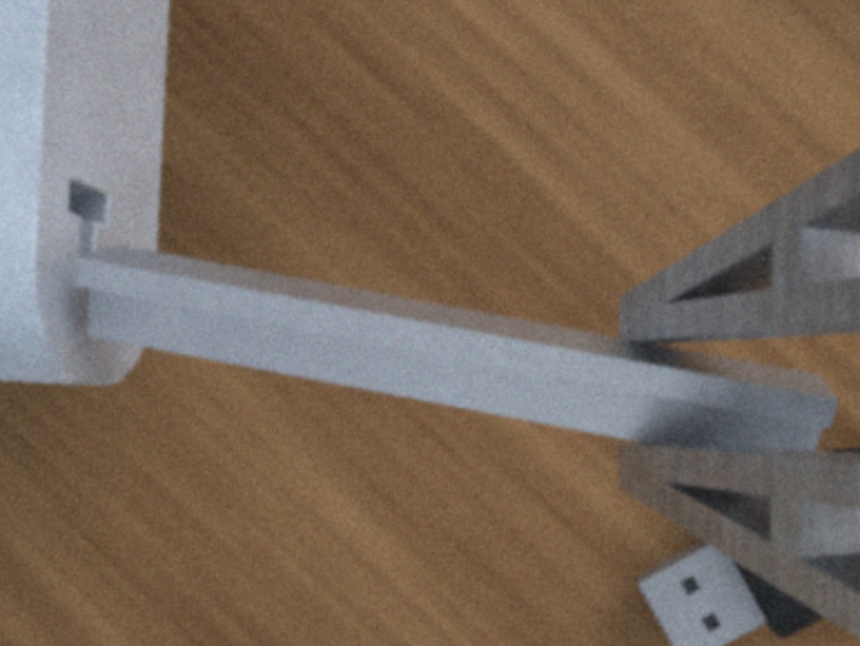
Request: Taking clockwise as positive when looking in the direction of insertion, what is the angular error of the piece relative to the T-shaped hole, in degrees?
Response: -16.6°

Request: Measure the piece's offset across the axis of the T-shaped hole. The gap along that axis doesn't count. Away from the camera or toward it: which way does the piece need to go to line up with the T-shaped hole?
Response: away

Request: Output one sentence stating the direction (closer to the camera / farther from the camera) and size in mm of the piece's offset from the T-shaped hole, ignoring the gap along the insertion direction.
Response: The piece is 2.5 mm closer to the camera.

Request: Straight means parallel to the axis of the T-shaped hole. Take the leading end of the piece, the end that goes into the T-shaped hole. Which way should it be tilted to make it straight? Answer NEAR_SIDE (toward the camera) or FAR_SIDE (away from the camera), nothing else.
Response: NEAR_SIDE

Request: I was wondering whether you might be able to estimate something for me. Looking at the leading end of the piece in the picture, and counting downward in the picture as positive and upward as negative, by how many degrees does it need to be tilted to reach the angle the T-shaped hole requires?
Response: +7.5°

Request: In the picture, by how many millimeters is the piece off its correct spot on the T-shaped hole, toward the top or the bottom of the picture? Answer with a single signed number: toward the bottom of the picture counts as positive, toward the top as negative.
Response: +5.7 mm
